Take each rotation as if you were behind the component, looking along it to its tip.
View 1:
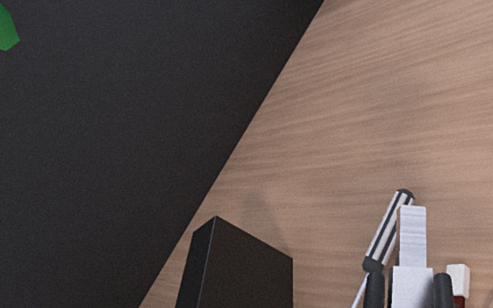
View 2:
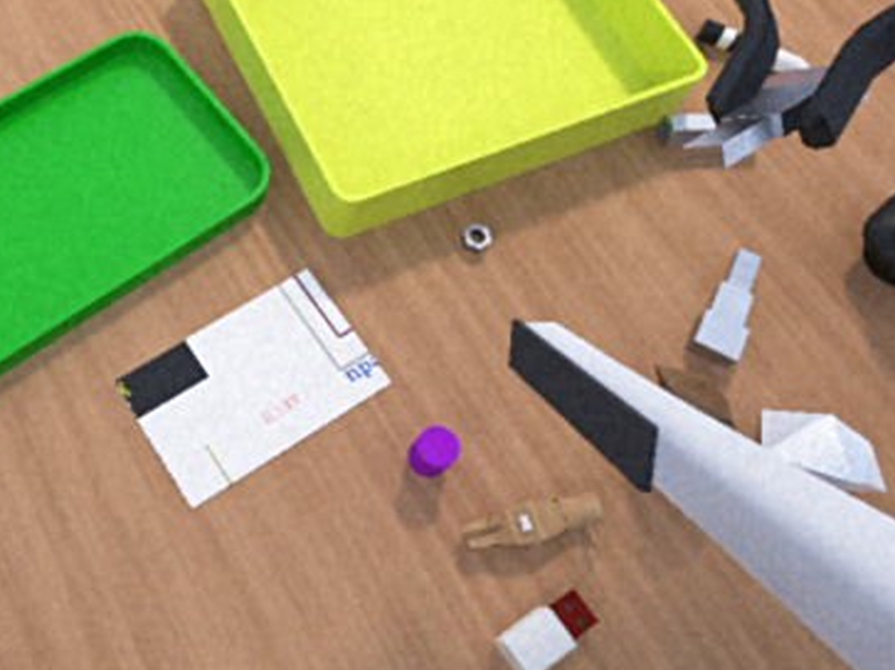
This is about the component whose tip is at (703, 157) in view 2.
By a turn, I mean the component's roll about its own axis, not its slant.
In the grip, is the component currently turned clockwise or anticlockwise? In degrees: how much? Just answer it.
clockwise, 17°
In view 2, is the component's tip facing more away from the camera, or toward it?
toward
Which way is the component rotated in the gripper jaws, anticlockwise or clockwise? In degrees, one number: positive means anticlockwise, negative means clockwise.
-17
